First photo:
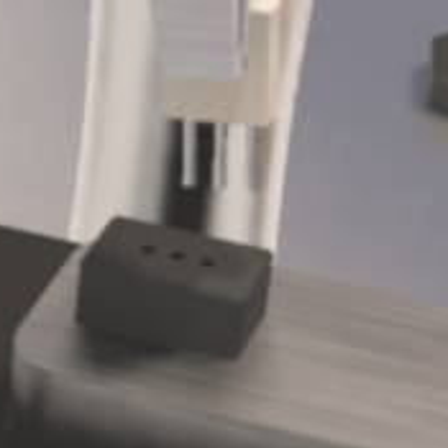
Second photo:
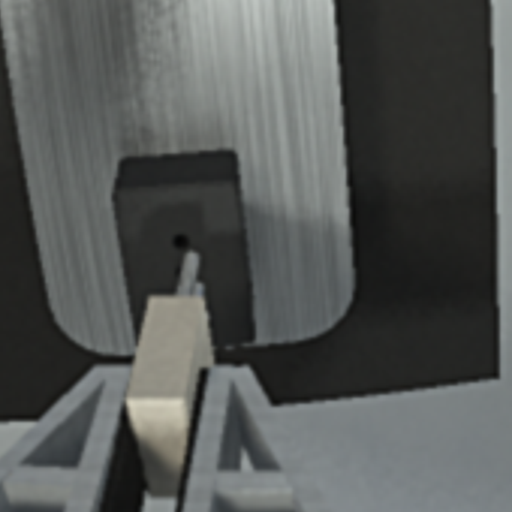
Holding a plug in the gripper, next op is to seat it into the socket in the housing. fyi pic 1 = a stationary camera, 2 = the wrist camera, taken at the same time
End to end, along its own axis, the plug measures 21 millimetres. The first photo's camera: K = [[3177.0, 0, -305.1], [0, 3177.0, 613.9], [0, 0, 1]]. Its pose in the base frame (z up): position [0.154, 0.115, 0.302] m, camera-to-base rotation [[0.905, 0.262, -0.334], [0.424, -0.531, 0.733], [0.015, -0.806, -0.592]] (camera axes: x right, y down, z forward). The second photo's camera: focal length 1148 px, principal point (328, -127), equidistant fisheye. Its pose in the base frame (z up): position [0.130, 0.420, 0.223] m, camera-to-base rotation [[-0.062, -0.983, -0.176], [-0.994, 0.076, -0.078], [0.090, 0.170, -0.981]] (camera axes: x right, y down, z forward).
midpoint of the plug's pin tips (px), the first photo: (220, 186)
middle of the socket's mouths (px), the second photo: (185, 272)
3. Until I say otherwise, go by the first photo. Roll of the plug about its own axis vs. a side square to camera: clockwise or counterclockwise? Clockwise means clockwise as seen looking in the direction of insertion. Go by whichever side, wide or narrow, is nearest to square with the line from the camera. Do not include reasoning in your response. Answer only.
clockwise
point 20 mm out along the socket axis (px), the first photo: (196, 98)
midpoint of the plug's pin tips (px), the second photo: (196, 287)
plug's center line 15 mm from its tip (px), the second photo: (175, 399)
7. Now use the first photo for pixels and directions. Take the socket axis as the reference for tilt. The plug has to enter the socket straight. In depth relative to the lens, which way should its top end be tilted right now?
Toward the lens
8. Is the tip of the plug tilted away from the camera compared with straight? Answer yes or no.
no
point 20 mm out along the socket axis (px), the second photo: (180, 383)
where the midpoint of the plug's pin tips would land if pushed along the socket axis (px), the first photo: (209, 271)
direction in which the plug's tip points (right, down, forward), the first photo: [0.05, 0.89, 0.45]
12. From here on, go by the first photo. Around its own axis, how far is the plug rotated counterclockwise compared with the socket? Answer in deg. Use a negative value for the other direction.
0.0
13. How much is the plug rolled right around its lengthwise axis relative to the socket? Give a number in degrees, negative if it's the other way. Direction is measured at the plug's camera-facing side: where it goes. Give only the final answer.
0.0
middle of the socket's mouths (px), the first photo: (177, 255)
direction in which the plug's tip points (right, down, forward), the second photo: [0.02, -0.31, 0.95]
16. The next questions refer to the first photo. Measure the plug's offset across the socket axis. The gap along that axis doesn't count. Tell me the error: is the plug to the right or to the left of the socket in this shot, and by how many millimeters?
To the right, 4 millimeters
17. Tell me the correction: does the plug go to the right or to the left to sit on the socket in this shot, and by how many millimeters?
To the left, 4 millimeters
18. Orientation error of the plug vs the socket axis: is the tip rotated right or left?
right
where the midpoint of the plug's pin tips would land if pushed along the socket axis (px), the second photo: (198, 233)
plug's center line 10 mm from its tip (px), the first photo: (221, 100)
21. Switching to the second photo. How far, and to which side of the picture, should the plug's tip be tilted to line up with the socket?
5.7° to the left
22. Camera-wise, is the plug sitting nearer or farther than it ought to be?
nearer
